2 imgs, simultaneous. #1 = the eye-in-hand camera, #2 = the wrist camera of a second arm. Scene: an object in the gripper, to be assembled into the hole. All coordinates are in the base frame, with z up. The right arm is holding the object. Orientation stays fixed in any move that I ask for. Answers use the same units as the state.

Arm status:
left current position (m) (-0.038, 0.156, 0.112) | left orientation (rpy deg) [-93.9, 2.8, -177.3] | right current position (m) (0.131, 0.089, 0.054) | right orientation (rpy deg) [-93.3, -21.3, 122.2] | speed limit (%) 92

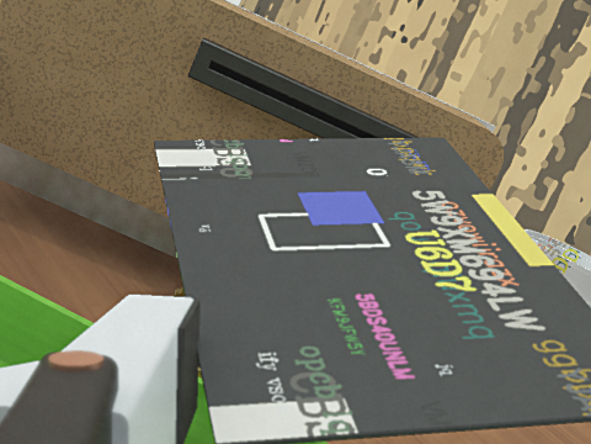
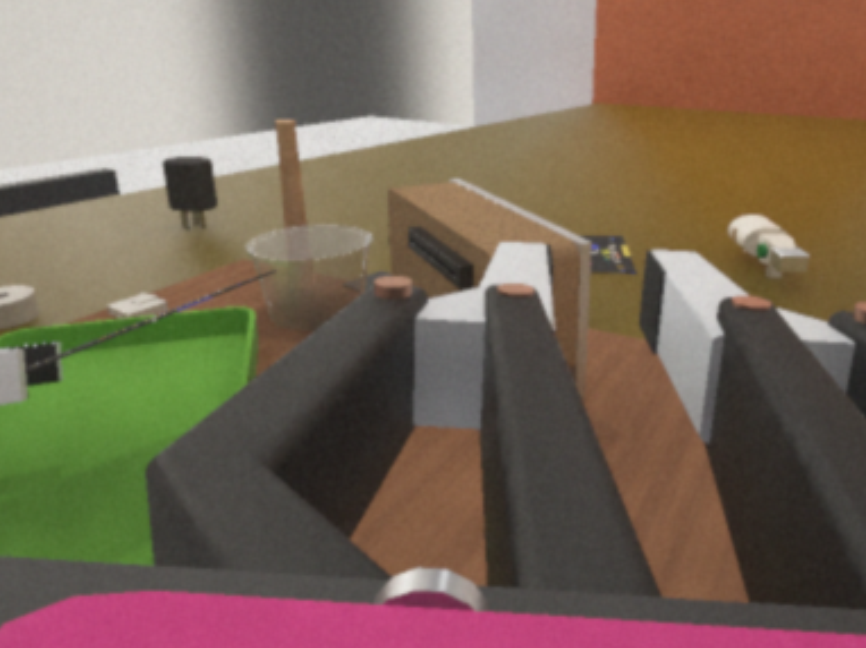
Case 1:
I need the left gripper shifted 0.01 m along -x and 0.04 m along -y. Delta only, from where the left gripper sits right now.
(-0.010, -0.040, 0.000)
